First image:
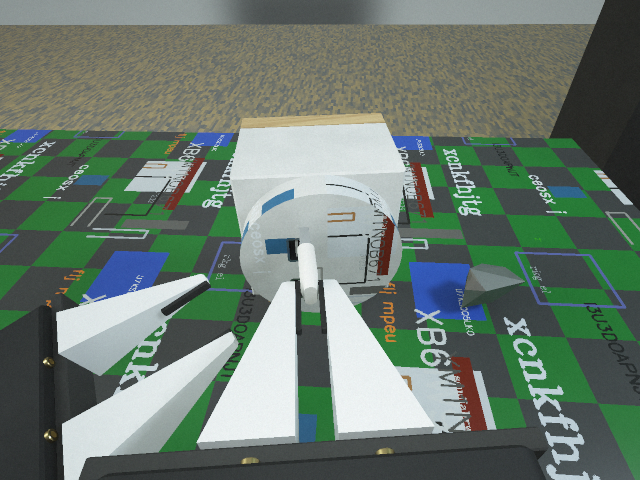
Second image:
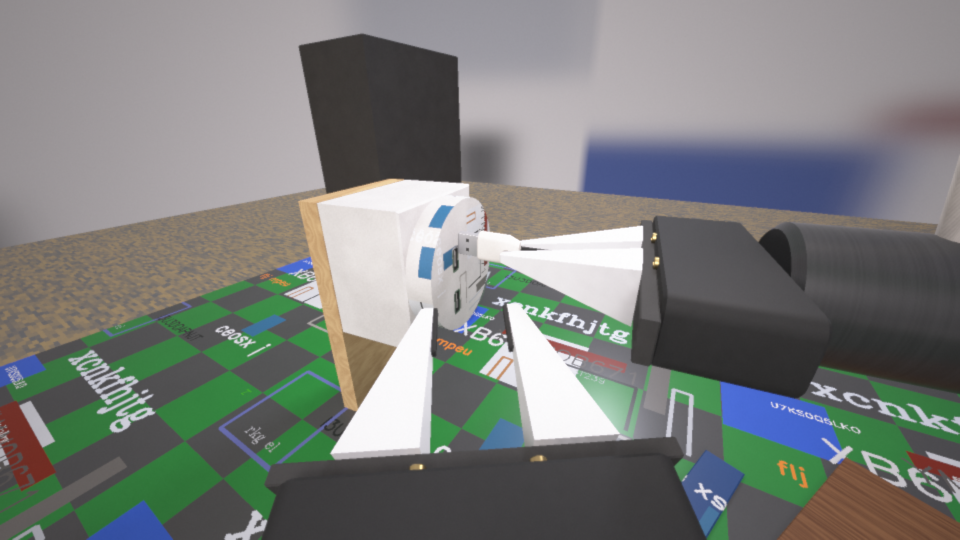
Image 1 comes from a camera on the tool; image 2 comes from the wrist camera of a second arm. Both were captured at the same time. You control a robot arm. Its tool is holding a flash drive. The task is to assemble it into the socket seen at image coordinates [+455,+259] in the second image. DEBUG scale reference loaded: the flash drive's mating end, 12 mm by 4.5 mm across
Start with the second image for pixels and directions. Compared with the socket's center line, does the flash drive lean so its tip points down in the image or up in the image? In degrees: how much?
1 deg up
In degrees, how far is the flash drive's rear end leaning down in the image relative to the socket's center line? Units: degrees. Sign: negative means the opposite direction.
+1
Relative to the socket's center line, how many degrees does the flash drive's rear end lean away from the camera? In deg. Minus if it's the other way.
+3
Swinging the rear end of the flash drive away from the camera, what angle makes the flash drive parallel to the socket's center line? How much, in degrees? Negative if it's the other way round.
-3
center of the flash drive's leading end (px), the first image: x=304, y=236
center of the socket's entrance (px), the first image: x=294, y=250
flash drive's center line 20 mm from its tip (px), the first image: x=307, y=269
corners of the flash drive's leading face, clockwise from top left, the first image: x=298, y=227, x=308, y=226, x=309, y=245, x=299, y=246
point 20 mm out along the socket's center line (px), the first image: x=295, y=281
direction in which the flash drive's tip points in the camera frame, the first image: [-0.11, -0.68, 0.72]
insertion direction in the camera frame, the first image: [-0.06, -0.65, 0.75]
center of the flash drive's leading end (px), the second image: x=459, y=242
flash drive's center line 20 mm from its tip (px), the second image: x=493, y=247
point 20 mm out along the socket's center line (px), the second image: x=488, y=264
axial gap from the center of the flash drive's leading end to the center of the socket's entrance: 0 mm
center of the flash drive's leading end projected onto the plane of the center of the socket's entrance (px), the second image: x=458, y=242
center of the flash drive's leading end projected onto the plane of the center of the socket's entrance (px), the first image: x=304, y=236
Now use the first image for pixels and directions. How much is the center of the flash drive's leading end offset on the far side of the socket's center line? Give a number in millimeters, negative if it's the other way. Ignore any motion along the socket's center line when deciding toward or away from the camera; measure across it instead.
-9
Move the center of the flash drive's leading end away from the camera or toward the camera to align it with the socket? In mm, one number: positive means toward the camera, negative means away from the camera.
-9
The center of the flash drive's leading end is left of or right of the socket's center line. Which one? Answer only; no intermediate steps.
right
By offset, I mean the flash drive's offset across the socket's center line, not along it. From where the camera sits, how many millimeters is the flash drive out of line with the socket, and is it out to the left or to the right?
4 mm, to the right
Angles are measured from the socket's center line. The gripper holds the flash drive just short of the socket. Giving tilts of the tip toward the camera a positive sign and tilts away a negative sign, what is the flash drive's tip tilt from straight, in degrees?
+2°
